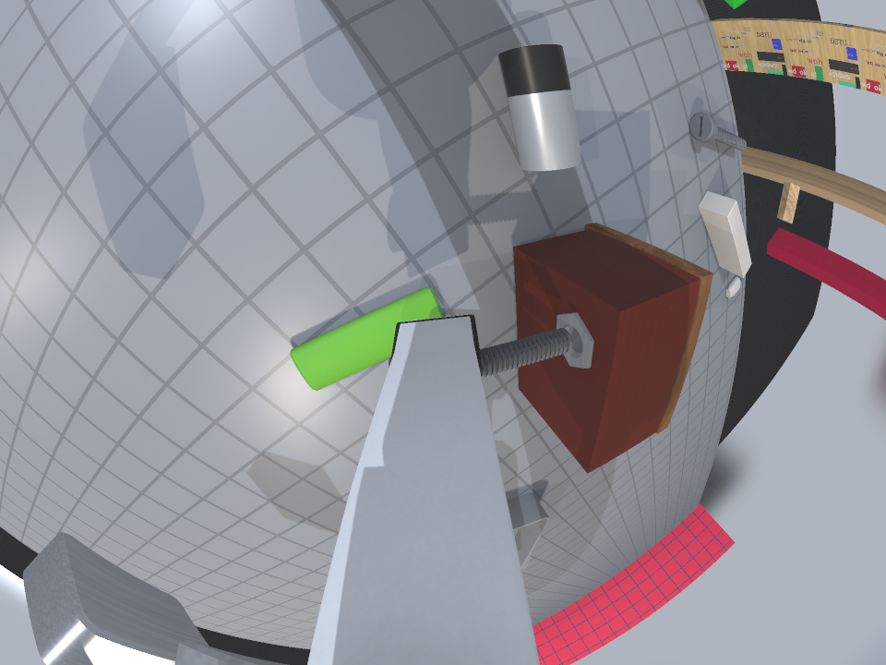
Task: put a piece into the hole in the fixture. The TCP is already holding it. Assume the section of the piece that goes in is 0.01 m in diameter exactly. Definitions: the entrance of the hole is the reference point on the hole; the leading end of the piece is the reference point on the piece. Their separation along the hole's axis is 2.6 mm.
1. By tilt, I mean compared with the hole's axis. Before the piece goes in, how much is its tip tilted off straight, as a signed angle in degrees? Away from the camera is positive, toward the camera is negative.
+3°
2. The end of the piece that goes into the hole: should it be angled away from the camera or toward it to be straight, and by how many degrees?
Toward the camera, 3°
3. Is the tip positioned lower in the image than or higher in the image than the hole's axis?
Higher
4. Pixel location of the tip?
(565, 340)
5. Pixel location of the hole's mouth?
(572, 341)
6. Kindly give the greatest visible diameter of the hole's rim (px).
27 px
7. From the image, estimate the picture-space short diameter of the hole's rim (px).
14 px
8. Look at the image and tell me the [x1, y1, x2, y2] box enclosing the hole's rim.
[564, 328, 580, 354]
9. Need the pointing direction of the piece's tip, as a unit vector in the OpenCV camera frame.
[0.94, -0.21, 0.26]
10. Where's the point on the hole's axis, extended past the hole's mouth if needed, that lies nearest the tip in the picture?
(566, 343)
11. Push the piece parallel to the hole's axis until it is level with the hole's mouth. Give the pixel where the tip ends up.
(570, 338)
